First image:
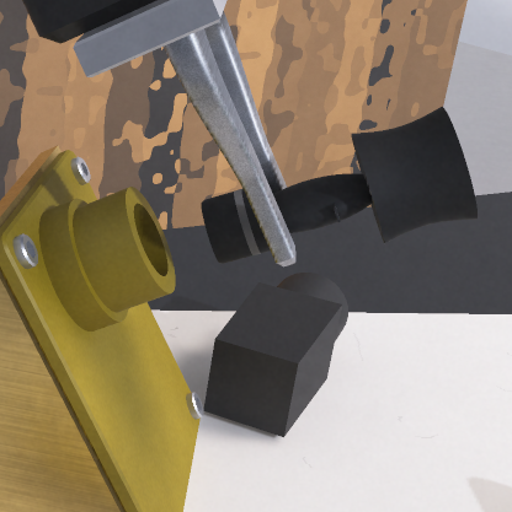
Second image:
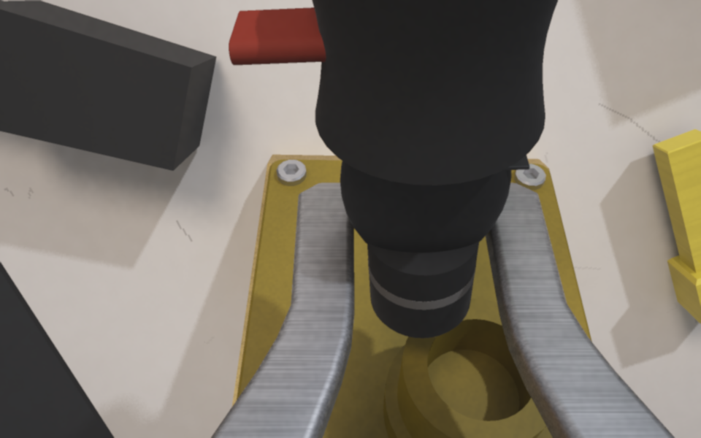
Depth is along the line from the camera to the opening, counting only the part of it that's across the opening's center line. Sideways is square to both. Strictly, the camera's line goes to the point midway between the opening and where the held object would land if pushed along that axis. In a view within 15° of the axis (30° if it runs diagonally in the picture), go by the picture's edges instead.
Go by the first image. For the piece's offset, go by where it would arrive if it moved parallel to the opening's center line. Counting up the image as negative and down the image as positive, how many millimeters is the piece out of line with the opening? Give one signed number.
+3 mm
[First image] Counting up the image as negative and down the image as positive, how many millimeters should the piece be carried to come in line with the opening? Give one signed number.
-3 mm
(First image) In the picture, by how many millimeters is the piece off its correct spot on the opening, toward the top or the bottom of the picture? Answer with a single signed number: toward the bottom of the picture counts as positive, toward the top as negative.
+3 mm
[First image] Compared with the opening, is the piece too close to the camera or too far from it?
Too far
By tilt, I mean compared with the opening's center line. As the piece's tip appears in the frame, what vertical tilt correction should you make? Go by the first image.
Tip tilted down
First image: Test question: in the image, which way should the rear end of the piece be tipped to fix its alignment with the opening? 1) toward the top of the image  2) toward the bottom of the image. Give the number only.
1
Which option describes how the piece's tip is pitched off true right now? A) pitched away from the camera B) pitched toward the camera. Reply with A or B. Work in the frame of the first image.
B
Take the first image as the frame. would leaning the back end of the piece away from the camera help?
no
